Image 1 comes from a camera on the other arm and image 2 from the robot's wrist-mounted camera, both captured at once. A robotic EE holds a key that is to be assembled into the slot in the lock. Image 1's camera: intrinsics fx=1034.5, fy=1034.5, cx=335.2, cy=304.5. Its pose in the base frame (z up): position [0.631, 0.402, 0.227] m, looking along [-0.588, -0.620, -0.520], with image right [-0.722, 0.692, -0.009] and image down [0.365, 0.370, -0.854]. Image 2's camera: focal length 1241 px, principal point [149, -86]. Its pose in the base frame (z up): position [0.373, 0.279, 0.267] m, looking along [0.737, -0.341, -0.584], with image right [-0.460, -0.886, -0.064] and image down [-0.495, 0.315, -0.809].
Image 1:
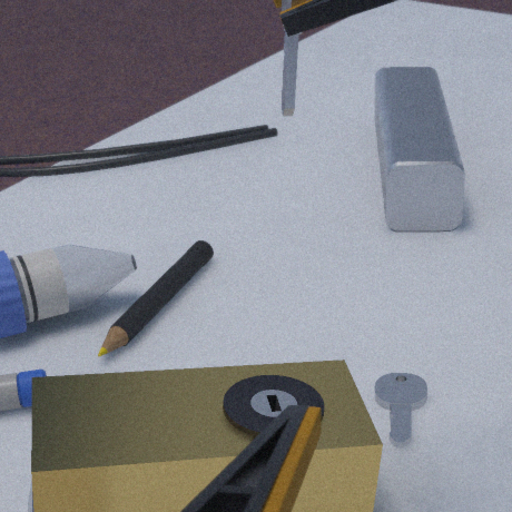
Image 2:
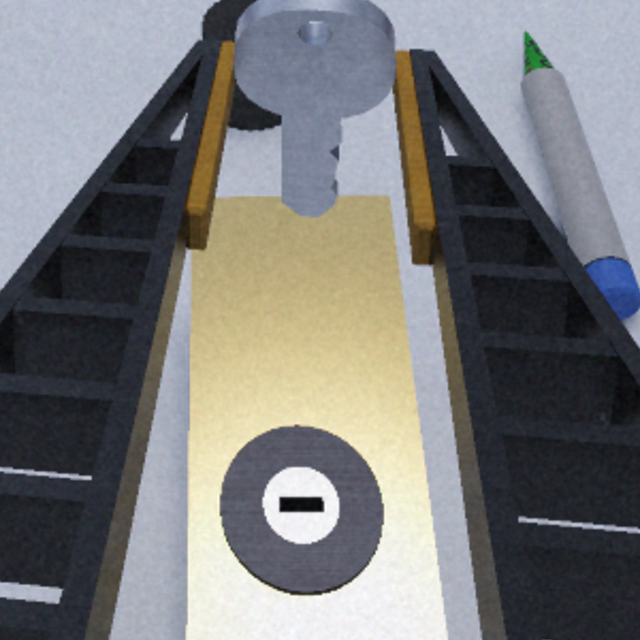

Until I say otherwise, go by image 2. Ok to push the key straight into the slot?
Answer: No. Roll the key 5° counterclockwise, as seen from its rear end. Move the key 2.5 mm to the near side. Then push it straight in.
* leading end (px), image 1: [287, 114]
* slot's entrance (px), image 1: [274, 403]
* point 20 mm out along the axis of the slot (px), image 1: [278, 346]
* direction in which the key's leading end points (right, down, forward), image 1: [-0.07, 0.86, 0.50]
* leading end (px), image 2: [309, 209]
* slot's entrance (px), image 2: [301, 504]
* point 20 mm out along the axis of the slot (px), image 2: [302, 455]
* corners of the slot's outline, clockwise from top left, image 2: [278, 495], [323, 496], [324, 513], [278, 512]
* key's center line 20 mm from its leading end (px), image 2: [312, 114]
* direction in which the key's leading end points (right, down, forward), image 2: [0.07, 0.76, 0.65]
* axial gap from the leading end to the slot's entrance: 89.4 mm
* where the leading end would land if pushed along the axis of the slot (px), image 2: [300, 490]
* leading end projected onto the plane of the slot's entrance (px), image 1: [265, 403]
